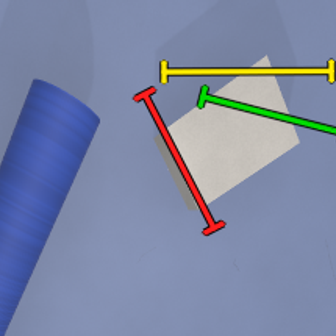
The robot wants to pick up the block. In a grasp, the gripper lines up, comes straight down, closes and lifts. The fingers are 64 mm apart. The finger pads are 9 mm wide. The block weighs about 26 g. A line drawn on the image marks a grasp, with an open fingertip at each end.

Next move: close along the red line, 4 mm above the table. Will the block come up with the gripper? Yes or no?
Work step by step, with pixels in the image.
Open fingertips: (144, 94) and (213, 228)
Way in: clear.
The fingers overlap it by 14 mm from their tips.
Width at the pads: 34 mm
Once gripped, the pads press on it head-on.
Weight: about 26 g
Center of mass: (223, 140), 19 mm horizontally from the middle of where it's gripped
The pads can hold that.
Answer: Yes
